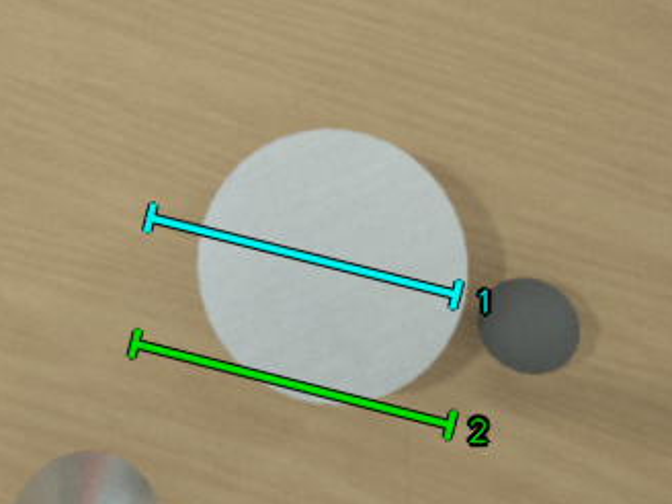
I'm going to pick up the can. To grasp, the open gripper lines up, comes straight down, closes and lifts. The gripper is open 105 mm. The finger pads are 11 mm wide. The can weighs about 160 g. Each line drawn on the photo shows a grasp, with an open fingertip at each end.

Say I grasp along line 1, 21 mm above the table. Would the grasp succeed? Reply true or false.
true
